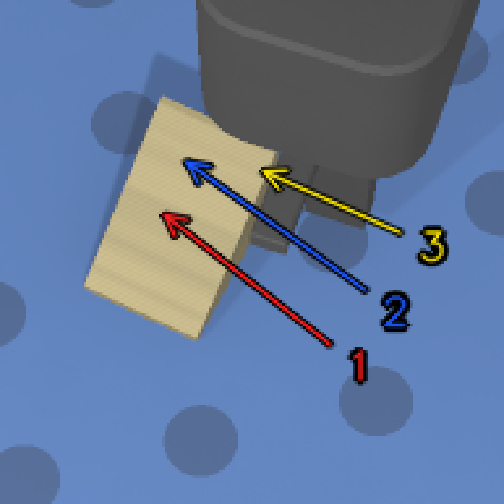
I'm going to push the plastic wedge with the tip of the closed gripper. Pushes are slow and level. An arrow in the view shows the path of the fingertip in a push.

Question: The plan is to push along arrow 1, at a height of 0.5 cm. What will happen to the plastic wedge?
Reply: It slides, and turns clockwise by about 30° (seen from above).
